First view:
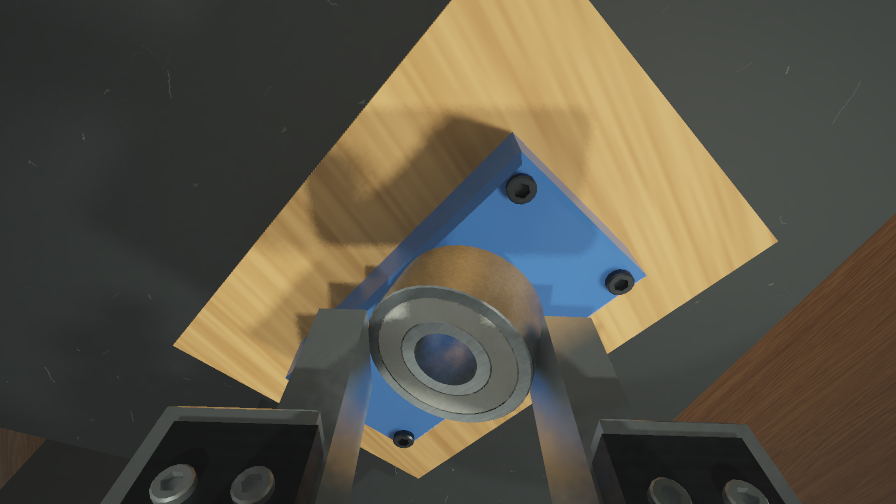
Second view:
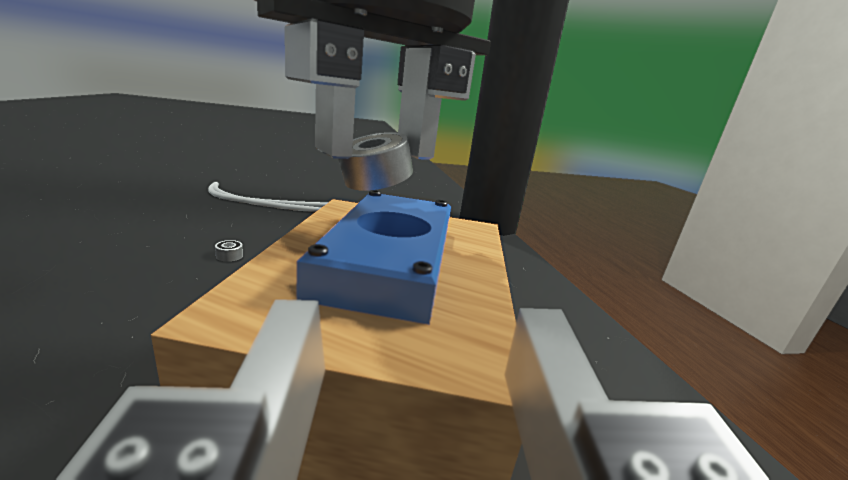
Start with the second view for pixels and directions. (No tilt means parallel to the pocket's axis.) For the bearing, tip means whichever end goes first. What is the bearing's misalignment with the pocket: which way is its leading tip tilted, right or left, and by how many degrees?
Right, 15.6 degrees

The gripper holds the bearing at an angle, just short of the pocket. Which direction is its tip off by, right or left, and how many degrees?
Right, 15.6 degrees

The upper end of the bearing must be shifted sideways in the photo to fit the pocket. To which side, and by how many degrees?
Right, 15.6°

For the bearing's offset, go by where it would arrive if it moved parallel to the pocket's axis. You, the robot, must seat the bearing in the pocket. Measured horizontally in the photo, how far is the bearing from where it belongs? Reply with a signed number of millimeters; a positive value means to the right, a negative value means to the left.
-9.1 mm

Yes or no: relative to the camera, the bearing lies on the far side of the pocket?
Yes

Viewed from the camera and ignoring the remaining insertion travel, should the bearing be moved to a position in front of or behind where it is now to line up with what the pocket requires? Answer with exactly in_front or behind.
in_front

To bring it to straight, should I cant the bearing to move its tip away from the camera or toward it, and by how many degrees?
Tip toward the camera, 8.8°

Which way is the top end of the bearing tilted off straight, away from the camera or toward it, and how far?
Toward the camera, 8.8 degrees
